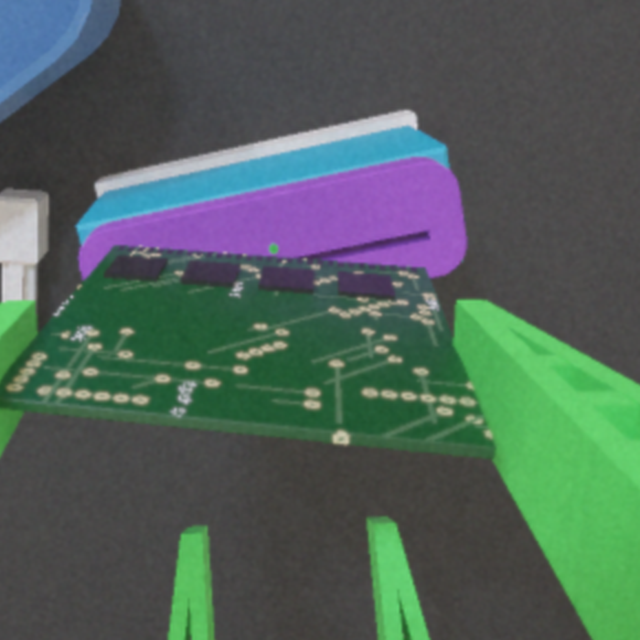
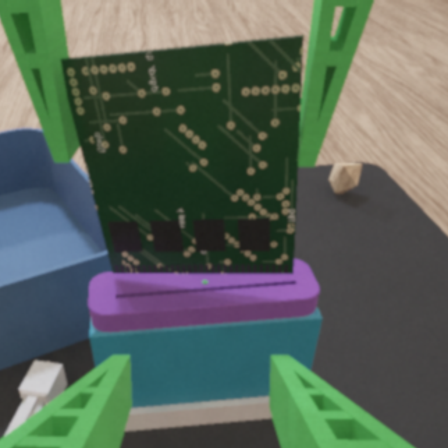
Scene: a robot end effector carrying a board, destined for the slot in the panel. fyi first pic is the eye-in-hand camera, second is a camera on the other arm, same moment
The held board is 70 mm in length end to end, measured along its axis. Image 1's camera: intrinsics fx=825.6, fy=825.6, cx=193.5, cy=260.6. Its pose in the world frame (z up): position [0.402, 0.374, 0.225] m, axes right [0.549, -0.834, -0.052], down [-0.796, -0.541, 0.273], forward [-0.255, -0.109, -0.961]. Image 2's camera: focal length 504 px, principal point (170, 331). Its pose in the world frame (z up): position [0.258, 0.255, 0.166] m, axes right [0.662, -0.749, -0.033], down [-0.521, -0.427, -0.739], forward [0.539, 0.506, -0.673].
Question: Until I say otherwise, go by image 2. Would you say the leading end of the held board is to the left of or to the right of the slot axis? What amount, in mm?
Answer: Left, 2 mm
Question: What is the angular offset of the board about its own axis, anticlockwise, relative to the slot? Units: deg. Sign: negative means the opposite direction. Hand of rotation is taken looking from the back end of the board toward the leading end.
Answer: -15
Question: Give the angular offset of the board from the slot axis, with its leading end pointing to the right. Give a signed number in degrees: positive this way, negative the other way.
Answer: 6
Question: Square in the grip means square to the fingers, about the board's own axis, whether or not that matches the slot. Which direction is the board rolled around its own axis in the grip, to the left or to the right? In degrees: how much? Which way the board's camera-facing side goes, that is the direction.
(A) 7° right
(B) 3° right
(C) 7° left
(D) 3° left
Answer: D
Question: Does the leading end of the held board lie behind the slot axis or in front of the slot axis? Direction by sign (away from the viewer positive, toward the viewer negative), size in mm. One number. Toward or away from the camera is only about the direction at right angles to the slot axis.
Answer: 3
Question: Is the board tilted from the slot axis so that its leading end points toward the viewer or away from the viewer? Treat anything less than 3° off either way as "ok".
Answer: ok
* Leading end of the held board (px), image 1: (266, 259)
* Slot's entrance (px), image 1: (277, 265)
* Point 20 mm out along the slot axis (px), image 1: (282, 296)
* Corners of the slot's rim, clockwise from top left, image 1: (132, 290), (425, 230), (427, 240), (135, 299)
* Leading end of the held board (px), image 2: (200, 272)
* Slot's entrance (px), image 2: (206, 289)
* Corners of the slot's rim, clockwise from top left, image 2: (117, 294), (293, 280), (295, 284), (117, 298)
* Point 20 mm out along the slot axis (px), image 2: (207, 239)
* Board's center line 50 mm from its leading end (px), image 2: (183, 127)
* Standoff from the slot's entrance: 5 mm
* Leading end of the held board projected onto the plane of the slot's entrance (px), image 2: (199, 284)
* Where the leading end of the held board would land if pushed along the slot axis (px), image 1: (265, 252)
